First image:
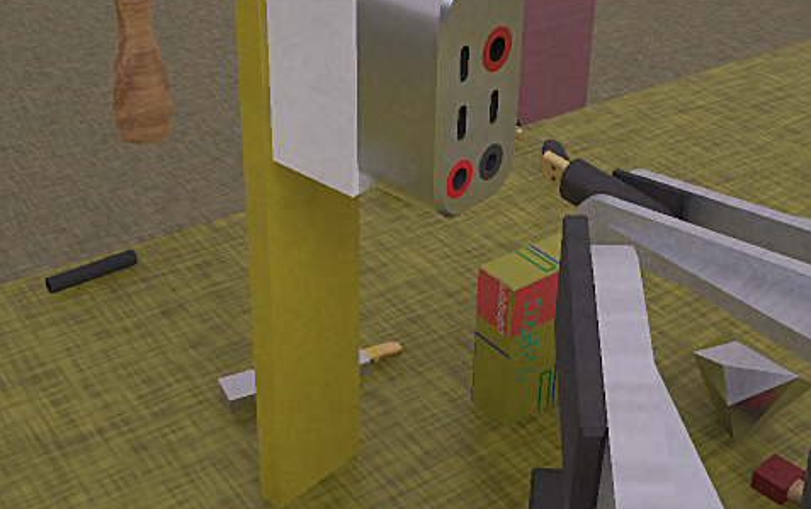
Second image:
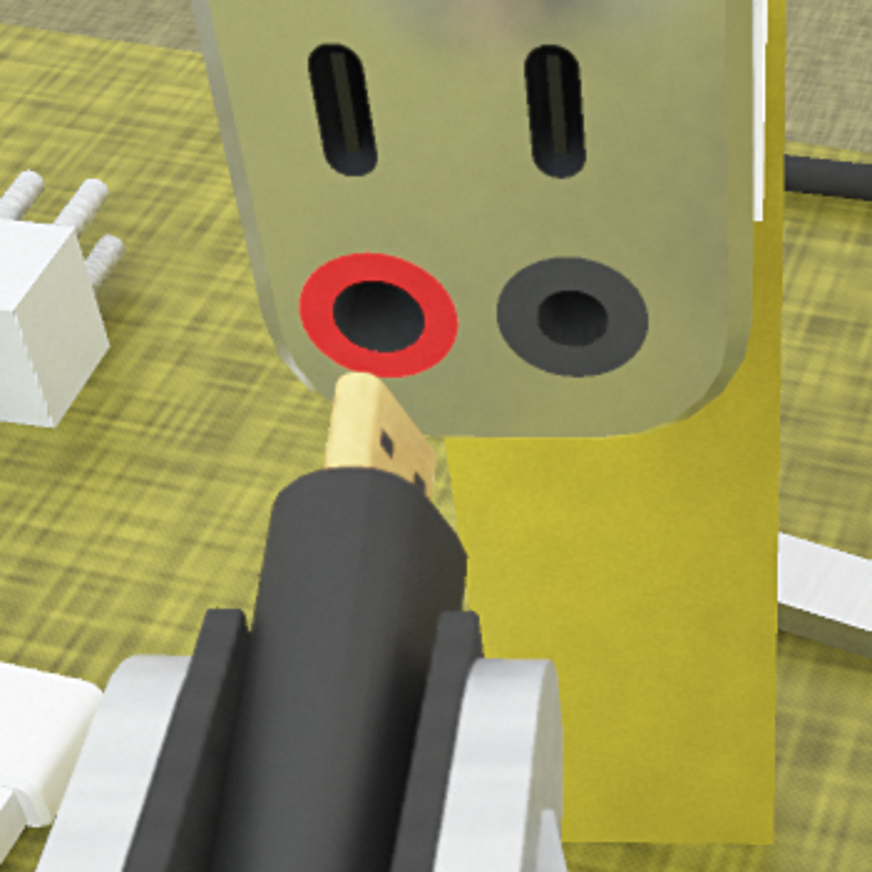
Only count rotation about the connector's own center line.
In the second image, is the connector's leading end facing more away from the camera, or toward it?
away

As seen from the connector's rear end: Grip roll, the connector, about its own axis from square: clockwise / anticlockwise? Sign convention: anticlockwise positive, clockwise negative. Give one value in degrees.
+18

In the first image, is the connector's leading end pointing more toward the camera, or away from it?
away

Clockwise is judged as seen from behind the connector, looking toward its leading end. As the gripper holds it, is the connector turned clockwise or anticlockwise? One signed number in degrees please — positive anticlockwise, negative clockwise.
+18

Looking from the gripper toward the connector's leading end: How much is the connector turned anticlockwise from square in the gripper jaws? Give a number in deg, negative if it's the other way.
+18
